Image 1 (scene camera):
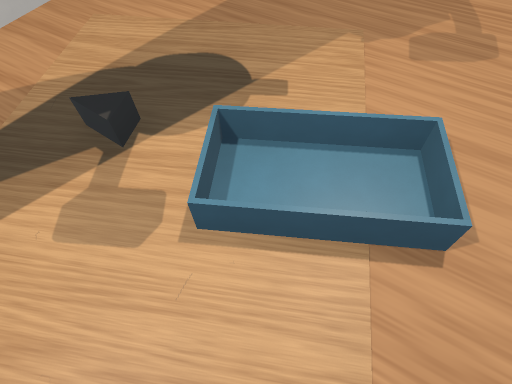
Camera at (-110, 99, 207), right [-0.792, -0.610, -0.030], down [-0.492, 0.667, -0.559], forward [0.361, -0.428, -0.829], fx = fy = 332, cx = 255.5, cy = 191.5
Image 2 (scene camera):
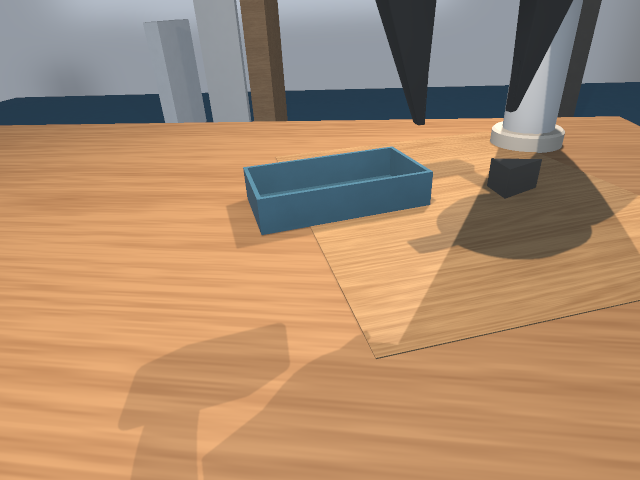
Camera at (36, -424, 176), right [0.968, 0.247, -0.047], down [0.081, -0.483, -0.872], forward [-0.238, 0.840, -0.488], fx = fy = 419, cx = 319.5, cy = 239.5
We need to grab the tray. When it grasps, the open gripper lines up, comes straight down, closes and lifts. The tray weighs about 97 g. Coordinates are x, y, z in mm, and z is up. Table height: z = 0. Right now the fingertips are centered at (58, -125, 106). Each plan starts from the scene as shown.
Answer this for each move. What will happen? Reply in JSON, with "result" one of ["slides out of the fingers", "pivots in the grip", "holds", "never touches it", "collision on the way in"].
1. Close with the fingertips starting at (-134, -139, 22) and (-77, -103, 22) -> {"result": "collision on the way in"}
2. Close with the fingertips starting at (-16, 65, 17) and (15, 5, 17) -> {"result": "collision on the way in"}
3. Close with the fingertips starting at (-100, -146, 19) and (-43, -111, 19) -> {"result": "never touches it"}
